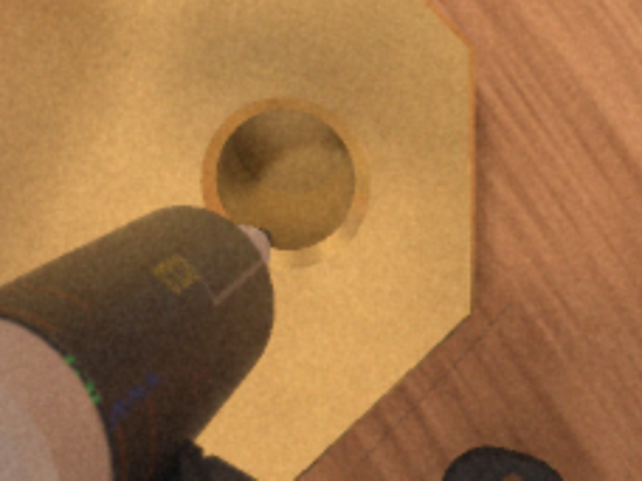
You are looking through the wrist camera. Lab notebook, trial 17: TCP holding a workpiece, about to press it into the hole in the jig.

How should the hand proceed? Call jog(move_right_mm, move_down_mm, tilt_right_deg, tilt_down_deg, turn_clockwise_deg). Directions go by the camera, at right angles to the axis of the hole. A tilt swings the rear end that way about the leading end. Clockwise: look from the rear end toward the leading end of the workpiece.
jog(2.2, -4.4, 9, 5, 0)

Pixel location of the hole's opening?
x=284, y=182

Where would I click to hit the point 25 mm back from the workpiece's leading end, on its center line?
x=217, y=274

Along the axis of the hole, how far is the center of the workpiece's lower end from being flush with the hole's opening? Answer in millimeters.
Can't tell exactly when looking along the axis: about 2 to 21 mm. A side view would help.

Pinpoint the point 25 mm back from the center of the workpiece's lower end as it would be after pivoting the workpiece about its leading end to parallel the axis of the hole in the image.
x=254, y=299

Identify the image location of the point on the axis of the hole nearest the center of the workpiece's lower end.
x=282, y=200

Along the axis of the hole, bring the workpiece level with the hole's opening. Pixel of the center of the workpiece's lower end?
x=268, y=215

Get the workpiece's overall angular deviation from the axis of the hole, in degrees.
10

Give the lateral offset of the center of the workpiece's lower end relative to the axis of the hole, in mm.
4.9
